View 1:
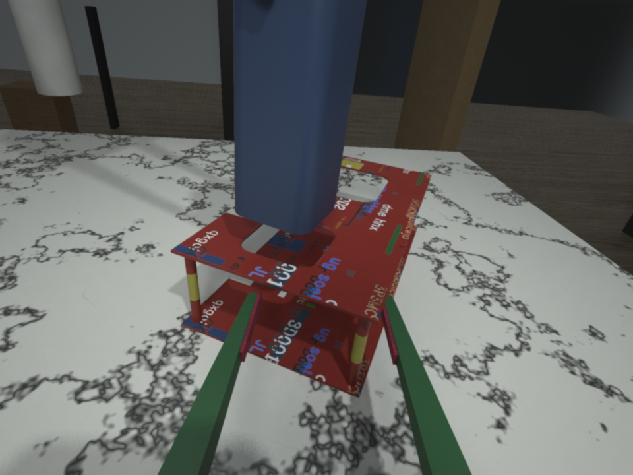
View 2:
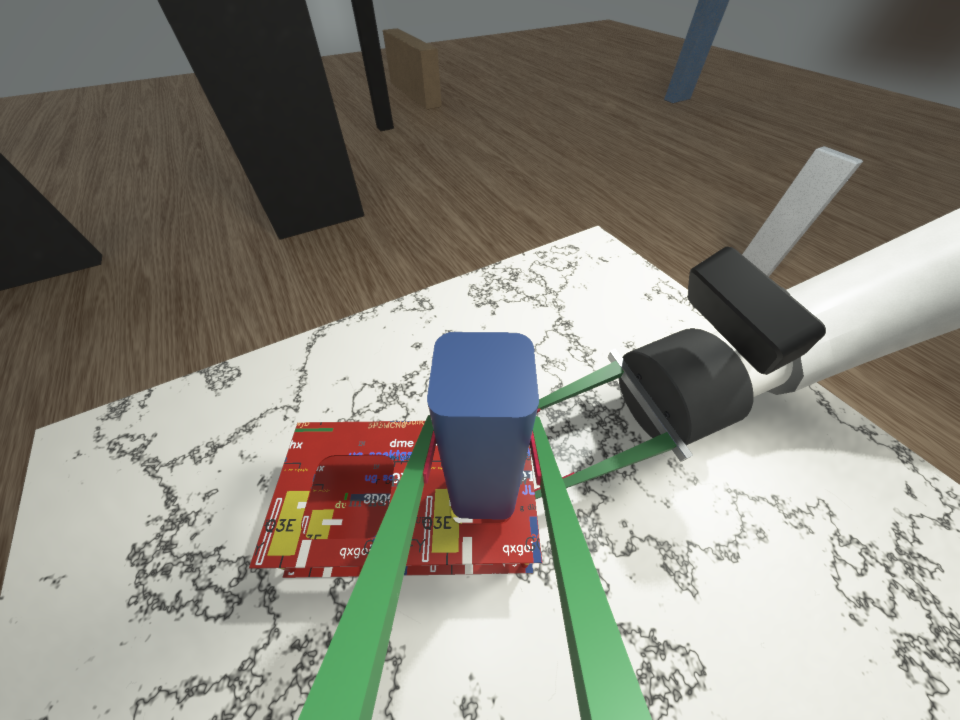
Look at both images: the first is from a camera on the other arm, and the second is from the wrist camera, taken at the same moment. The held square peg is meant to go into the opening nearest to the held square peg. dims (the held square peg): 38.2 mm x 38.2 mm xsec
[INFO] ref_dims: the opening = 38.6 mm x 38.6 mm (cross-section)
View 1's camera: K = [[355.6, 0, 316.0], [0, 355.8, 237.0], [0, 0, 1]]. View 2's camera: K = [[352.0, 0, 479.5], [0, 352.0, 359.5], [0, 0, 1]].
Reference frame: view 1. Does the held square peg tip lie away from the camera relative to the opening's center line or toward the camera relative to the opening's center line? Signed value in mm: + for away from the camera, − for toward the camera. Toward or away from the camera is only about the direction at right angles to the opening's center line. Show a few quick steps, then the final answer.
View 1: bottom at (286, 208), opening at (290, 237)
View 2: bottom at (483, 486), opening at (480, 491)
Let g be the gap along the axis, d the offset away from view 1's camera, and s the offset to the right in view 1
s ≈ -2.5 mm
In view 1 it looks 13.8 mm out along the axis: 0.85 g + 0.53 d = 13.8
In view 2 it looks 1.7 mm across the axis (right is positive): -0.9 d - 0.44 s = 1.7
Solving: g = 16.7 mm, d = -0.7 mm
So: -0.7
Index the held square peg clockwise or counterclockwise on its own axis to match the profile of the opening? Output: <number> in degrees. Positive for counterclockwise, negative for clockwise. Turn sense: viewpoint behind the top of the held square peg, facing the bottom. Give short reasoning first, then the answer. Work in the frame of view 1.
Across its bottom, its midline runs from (251, 197) to (323, 219)
Matched to the opening, that would run from (251, 197) to (324, 219)
So it's rolled about 2° clockwise
So: 2
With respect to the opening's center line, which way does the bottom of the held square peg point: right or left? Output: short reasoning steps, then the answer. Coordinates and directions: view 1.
Bottom at (286, 208)
50 mm back along its center line: (295, 95)
If it were straight, that would be at (292, 95)
The difference has a component of 3.4 px right
At about 2.54 px/mm, that's 3.4 / 2.54 = 1.3 mm
Its top leans asin(1.3 / 50) = 1° that way, so its bottom points left
So: Left
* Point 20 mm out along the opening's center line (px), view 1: (292, 201)
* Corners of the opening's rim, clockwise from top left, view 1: (234, 245), (274, 212), (339, 230), (310, 269)
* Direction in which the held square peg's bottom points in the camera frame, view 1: [-0.11, 0.85, 0.52]
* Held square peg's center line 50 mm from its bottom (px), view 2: (483, 452)
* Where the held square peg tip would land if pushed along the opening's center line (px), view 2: (483, 494)
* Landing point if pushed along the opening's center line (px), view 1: (285, 238)
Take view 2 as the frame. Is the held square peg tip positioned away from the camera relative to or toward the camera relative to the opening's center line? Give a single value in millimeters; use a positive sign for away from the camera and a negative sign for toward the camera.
-1.9
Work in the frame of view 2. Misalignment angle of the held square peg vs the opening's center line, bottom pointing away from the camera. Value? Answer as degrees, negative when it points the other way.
-1
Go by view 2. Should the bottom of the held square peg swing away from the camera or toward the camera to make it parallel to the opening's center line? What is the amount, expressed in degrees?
Away, 1°
